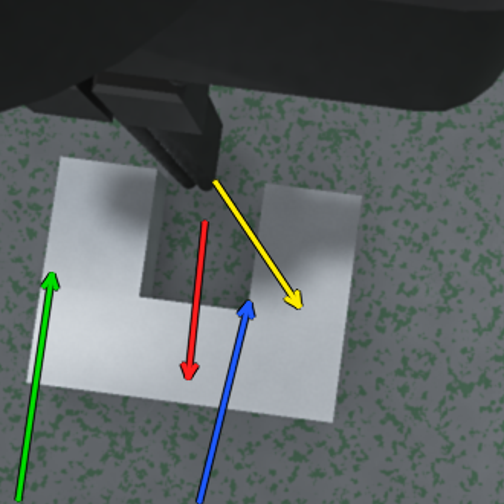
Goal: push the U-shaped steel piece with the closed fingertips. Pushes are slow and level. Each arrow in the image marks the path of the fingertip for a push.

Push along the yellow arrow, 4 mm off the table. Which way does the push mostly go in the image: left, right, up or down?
down

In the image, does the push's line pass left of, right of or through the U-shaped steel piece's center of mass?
Right of it

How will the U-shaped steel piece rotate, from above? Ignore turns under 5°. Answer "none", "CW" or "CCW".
CW
